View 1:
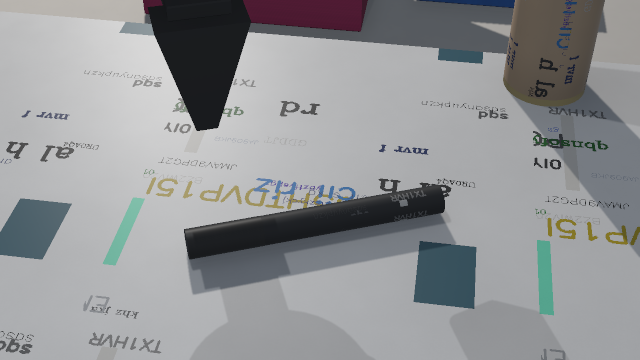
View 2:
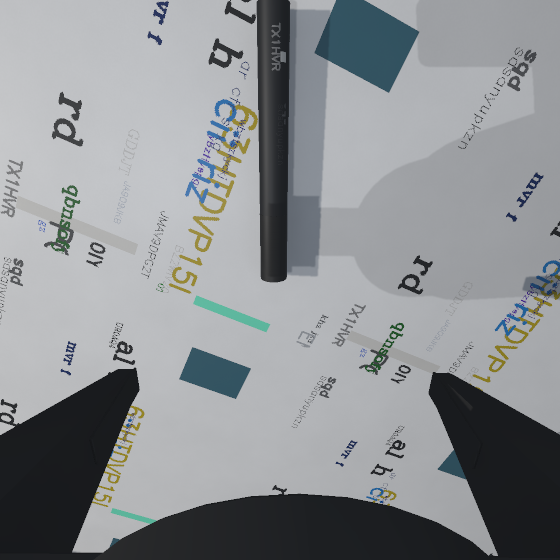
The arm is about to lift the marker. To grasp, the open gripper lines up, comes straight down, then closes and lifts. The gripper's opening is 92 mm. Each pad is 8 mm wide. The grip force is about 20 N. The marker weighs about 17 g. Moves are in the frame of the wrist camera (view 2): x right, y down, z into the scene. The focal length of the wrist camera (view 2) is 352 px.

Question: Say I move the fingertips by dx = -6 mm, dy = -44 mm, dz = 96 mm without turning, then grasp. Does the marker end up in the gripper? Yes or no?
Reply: No
